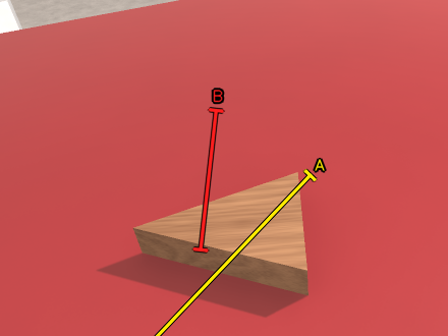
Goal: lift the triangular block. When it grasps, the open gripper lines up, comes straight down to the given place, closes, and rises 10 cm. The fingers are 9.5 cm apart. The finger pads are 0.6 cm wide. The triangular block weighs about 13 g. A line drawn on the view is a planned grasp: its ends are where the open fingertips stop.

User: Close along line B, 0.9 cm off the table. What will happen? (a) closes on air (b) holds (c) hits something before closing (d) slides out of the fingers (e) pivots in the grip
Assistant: c
